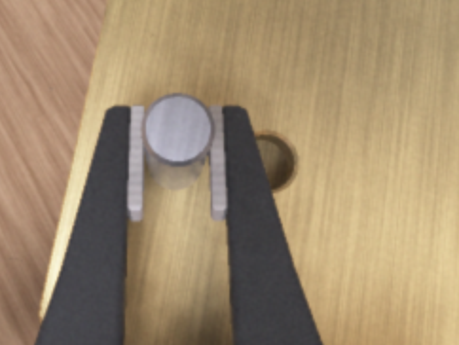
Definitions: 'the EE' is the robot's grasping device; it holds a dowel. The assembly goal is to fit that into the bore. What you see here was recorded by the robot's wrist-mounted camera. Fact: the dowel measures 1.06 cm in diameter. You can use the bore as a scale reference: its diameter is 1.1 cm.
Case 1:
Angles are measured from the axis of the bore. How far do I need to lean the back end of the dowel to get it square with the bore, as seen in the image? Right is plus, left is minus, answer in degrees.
3°
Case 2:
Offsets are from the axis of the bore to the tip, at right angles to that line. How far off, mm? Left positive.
18.3 mm
